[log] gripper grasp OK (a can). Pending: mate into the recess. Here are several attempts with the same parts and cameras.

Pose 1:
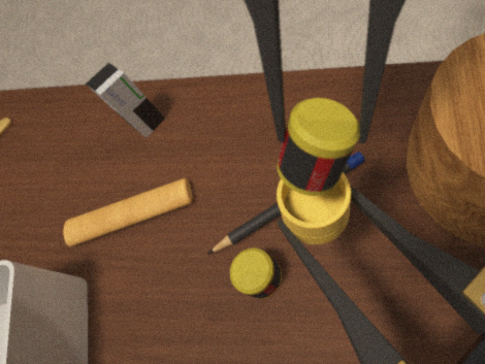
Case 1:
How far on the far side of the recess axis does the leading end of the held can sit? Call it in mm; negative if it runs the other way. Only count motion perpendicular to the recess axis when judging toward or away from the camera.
+4
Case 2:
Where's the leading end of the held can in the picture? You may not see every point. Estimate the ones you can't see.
(307, 172)
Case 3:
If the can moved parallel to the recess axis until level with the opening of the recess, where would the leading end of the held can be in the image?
(309, 184)

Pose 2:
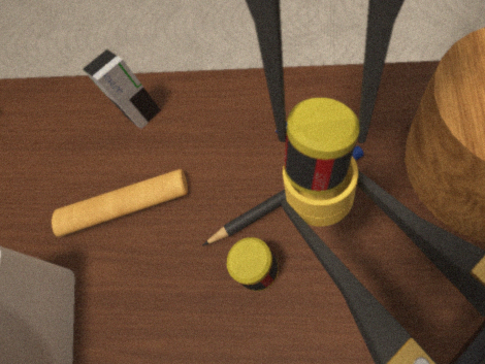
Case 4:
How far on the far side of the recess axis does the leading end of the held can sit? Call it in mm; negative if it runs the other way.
-3
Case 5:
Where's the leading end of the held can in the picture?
(315, 170)
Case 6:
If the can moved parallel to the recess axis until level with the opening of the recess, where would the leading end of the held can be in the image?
(315, 175)
